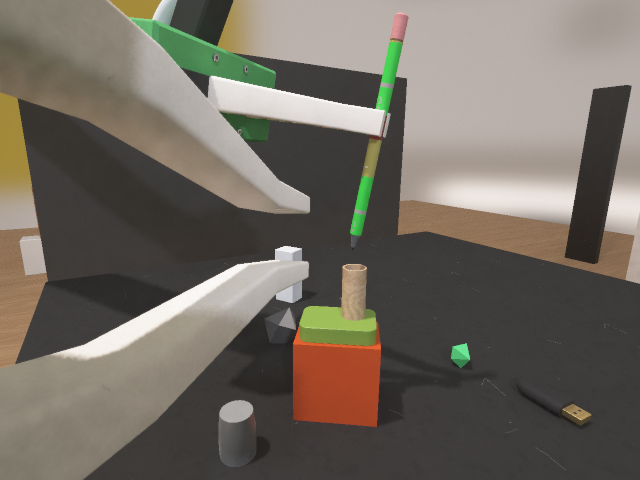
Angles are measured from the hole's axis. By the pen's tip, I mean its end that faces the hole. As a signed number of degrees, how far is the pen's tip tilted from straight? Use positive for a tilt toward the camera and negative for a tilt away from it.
-3°
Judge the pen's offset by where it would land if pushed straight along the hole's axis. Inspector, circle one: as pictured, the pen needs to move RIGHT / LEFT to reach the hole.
Right
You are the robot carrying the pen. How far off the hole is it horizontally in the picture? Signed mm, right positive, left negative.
-2.1 mm
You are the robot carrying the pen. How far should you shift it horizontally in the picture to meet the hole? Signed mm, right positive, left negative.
+2.1 mm
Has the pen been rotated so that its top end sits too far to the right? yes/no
yes
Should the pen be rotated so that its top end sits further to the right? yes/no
no
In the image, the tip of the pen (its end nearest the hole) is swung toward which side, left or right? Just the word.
left
